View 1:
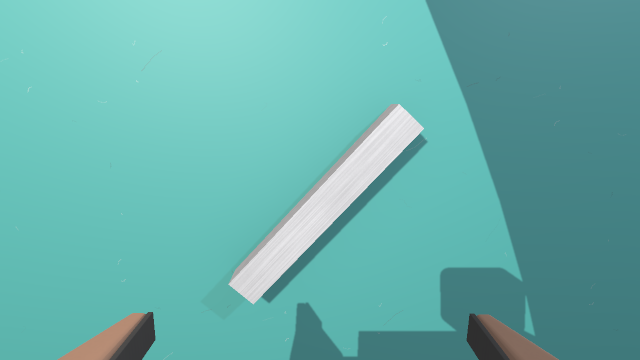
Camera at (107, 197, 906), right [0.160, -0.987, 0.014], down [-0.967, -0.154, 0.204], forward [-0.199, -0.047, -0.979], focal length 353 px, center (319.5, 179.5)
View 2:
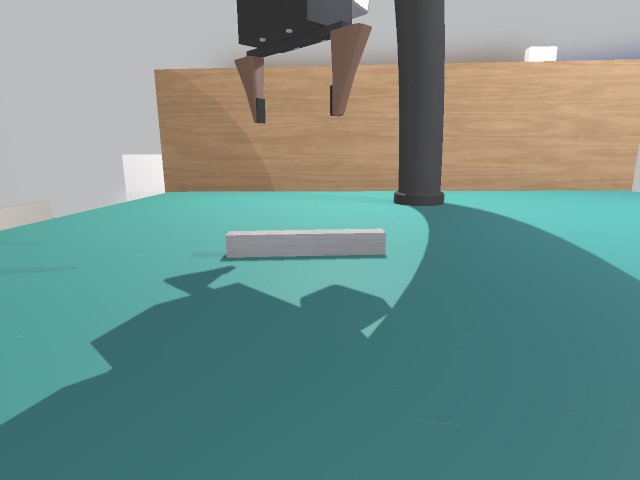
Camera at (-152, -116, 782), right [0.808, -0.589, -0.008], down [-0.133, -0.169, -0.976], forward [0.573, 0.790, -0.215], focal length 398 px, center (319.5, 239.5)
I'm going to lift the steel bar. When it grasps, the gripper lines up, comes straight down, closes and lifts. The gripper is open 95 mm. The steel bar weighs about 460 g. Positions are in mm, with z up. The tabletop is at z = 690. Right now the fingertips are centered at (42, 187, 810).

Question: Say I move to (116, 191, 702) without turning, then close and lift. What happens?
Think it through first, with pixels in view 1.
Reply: Open fingertips: (241, 89) and (411, 92)
Their height above the table: 12 mm
Way in: clear.
Between the pads: nothing. They close 2 mm to the side of it.
Answer: The fingers miss it, and close on air.

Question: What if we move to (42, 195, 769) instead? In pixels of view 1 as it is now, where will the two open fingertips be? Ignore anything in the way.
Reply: (179, 262) and (407, 264)

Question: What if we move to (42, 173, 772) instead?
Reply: (230, 274) and (462, 275)

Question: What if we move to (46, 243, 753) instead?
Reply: (85, 224) and (296, 226)

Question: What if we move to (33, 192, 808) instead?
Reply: (140, 345) and (441, 346)
